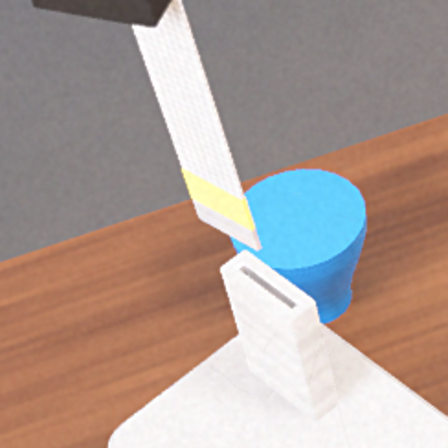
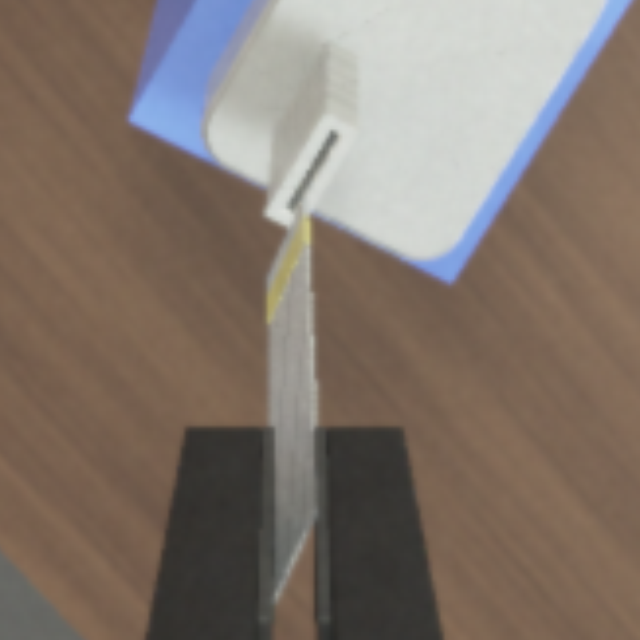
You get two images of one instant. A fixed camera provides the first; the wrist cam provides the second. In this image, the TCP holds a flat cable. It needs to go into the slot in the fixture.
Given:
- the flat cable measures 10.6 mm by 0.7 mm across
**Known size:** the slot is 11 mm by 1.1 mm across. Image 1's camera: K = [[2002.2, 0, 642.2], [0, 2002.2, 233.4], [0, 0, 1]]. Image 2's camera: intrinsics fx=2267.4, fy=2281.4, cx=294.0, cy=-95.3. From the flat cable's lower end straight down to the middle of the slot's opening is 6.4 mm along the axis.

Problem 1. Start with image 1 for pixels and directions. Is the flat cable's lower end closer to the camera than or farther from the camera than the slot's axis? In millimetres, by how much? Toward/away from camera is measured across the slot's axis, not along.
5 mm farther

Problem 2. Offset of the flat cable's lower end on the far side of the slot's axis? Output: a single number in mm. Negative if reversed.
5

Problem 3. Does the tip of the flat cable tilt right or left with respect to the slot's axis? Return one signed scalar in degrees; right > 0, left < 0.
2.1

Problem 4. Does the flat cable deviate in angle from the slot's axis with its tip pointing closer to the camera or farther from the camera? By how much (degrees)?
1.5 deg farther

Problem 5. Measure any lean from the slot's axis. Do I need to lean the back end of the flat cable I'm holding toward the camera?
No.

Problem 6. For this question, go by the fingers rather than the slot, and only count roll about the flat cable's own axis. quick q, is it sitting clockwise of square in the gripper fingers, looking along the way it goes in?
yes

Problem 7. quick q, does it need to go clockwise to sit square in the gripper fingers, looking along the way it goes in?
no

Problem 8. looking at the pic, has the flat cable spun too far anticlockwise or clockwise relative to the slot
anticlockwise

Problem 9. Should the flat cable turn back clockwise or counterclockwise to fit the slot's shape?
clockwise
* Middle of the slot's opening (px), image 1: (267, 285)
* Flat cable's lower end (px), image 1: (230, 233)
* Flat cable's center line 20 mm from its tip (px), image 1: (194, 128)
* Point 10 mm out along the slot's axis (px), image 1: (253, 233)
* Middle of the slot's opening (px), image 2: (311, 173)
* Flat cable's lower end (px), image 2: (287, 239)
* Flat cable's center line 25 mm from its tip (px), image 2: (290, 357)
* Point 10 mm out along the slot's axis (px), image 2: (310, 213)
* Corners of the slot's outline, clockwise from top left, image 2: (331, 131), (339, 136), (292, 214), (284, 209)
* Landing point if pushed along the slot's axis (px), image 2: (289, 213)
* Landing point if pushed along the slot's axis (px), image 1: (239, 265)

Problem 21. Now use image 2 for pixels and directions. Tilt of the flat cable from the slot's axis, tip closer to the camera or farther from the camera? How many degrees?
0.9 deg closer
